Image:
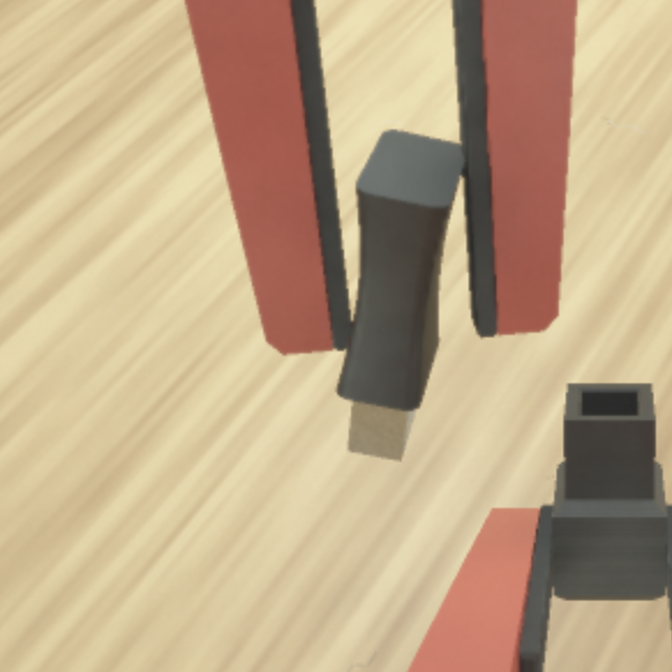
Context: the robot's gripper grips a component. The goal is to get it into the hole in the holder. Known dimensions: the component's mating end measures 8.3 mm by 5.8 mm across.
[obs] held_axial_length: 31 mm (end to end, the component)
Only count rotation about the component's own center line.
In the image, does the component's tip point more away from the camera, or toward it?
Away
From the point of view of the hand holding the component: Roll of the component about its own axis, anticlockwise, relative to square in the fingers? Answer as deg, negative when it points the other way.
-15.3
